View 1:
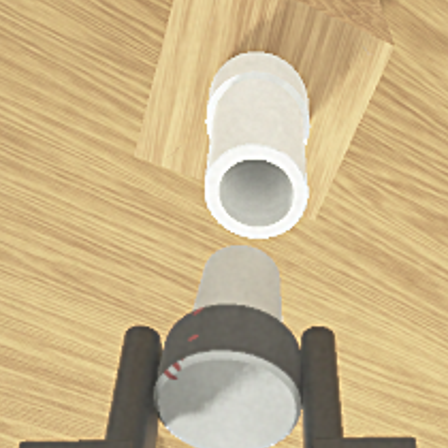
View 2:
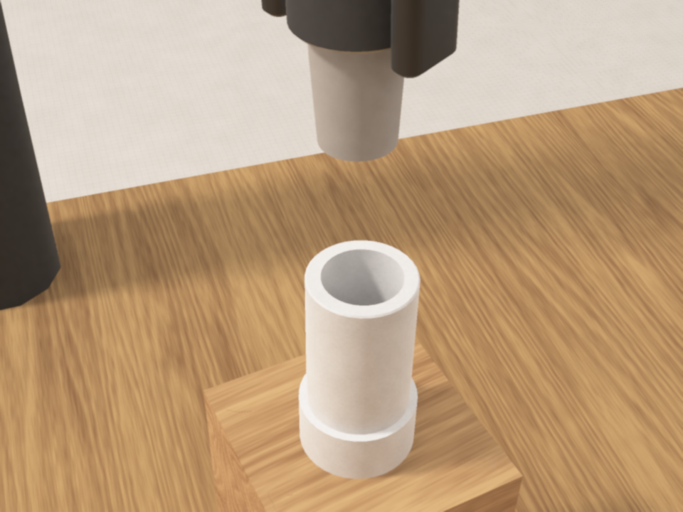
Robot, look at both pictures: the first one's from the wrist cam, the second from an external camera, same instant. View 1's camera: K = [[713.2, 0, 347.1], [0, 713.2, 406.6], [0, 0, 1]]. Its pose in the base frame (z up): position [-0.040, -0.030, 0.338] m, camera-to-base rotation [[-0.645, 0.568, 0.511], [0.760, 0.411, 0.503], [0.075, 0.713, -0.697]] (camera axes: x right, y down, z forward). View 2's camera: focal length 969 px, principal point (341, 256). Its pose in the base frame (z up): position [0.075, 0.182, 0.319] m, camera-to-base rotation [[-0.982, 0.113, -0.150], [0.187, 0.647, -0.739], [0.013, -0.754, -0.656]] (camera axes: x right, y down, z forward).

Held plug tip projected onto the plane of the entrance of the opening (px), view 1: (246, 193)
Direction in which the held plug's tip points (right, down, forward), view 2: [0.01, 0.77, 0.64]
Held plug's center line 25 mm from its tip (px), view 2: (357, 27)
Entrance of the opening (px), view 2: (362, 276)
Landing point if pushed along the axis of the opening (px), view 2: (353, 271)
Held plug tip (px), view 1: (242, 277)
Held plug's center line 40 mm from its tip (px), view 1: (228, 407)
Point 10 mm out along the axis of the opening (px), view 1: (256, 214)
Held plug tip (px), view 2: (357, 138)
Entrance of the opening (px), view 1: (256, 194)
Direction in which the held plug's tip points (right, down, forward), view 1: [-0.04, -0.71, 0.70]
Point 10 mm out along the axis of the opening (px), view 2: (363, 243)
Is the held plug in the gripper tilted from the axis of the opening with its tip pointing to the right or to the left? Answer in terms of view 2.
Right
